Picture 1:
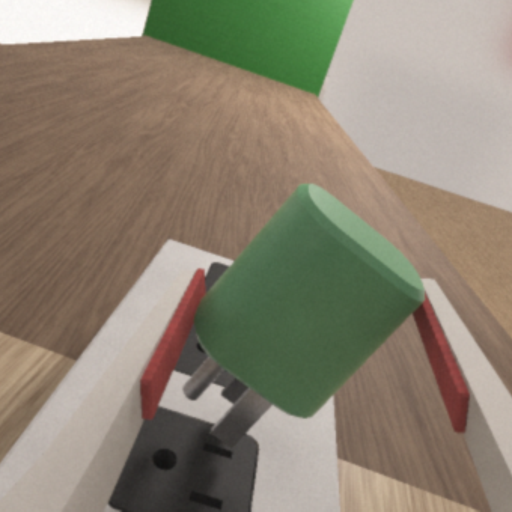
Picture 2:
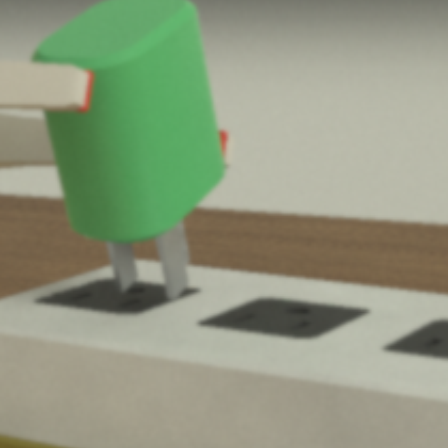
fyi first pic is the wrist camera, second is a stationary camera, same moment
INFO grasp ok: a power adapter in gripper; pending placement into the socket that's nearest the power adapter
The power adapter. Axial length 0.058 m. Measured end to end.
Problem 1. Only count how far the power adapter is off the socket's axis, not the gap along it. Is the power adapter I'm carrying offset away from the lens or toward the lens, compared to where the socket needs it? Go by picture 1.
It's offset away from the lens.
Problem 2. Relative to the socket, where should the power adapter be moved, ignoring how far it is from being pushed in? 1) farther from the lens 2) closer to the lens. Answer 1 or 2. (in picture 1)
2
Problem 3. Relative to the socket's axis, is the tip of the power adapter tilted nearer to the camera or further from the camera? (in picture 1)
Nearer
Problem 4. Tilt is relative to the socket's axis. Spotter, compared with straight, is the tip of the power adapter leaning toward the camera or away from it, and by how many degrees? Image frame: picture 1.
Toward the camera, 2.1°
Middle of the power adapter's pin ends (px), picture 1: (208, 407)
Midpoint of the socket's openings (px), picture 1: (190, 467)
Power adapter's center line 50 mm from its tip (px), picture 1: (342, 259)
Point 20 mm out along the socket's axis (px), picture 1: (217, 393)
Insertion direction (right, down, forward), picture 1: [-0.34, 0.92, 0.20]
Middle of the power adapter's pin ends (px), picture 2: (165, 276)
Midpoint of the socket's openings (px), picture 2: (118, 295)
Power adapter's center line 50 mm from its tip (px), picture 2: (120, 61)
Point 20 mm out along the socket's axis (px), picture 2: (117, 204)
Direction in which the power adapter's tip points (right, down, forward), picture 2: [0.17, 0.90, 0.40]
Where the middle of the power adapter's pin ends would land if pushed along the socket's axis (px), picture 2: (166, 301)
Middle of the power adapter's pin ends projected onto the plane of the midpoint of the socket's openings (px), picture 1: (202, 424)
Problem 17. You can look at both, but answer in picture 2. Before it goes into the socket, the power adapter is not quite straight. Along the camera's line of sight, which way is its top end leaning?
Toward the camera
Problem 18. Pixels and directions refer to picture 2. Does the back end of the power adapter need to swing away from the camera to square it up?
Yes
